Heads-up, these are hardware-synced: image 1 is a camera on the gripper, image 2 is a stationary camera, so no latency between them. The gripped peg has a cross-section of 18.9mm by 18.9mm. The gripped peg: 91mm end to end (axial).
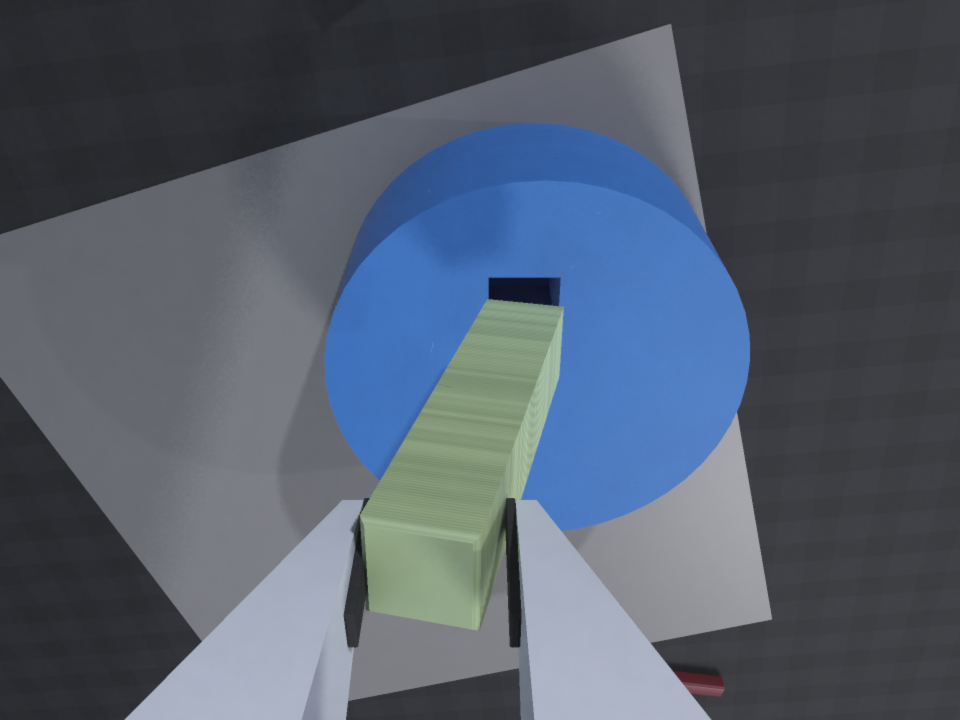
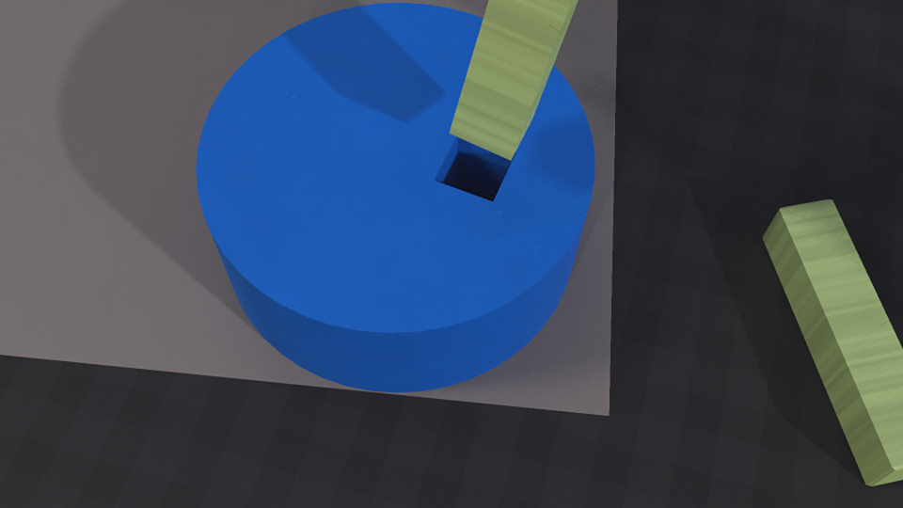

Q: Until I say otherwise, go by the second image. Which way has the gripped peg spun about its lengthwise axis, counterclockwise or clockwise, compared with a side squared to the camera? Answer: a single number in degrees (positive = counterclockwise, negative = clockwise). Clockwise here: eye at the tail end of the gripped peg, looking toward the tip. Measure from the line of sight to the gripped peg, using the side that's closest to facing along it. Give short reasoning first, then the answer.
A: Across its tip, its midline runs from (463, 117) to (517, 141)
Square to the camera, that would run from (462, 119) to (518, 138)
So it's rolled about 7° clockwise
Final answer: -7
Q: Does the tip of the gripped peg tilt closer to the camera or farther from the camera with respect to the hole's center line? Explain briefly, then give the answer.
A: Tip at (490, 129)
30 mm back along its center line: (518, 47)
If it were straight, that would be at (496, 59)
The difference has a component of 15.9 px farther from the camera
At about 2.98 px/mm, that's 15.9 / 2.98 = 5.3 mm
Its tail end leans asin(5.3 / 30) = 10° that way, so its tip points closer to the camera
Final answer: Closer
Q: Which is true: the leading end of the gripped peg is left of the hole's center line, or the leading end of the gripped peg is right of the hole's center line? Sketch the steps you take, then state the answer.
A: Tip at (490, 129), hole at (475, 166)
Gap along the axis ≈ 19.9 mm
Pushed straight in, it lands at (487, 168)
Its miss has a component of 11.7 px right
Scale that way ≈ 3.3 px/mm
Offset = 11.7 / 3.3 = 3.5 mm
Final answer: Right
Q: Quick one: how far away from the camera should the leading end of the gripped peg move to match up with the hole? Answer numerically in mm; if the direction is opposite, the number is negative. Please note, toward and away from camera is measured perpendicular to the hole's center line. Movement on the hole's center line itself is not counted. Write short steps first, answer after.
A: The second image: tip at (490, 129), hole at (475, 166)
The first image: tip at (524, 336), hole at (523, 308)
Let g be the gap along the axis, d the offset away from the second image's camera, and s the offset to the right in the second image
s ≈ 3.6 mm
In the second image it looks 10.9 mm out along the axis: 0.56 g + 0.83 d - 0.01 s = 10.9
In the first image it looks -0.4 mm across the axis (right is positive): -0.98 d - 0.21 s = -0.4
Solving: g = 20.1 mm, d = -0.4 mm
Final answer: 0.4
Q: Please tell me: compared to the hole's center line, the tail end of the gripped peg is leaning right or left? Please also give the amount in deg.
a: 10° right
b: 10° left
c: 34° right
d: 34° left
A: a
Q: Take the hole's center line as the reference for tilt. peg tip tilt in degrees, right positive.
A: -10
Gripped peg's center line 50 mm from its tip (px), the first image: (479, 440)
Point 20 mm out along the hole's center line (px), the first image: (527, 348)
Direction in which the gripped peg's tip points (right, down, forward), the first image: [0.23, -0.43, 0.87]
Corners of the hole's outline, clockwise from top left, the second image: (458, 132), (516, 153), (493, 201), (433, 180)
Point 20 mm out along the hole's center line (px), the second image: (478, 127)
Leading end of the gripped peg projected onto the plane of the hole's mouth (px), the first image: (521, 297)
